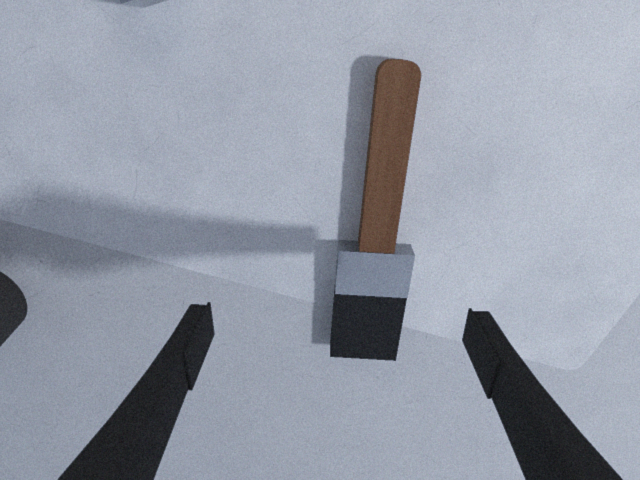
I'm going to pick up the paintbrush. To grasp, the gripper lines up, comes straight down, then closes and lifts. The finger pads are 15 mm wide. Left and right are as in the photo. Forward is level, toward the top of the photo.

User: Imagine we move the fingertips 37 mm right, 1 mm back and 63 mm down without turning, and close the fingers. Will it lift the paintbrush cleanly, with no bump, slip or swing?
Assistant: Yes

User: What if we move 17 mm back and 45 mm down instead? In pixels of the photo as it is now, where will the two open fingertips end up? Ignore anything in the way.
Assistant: (240, 291) and (432, 295)

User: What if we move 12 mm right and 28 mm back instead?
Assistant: (250, 373) and (484, 379)
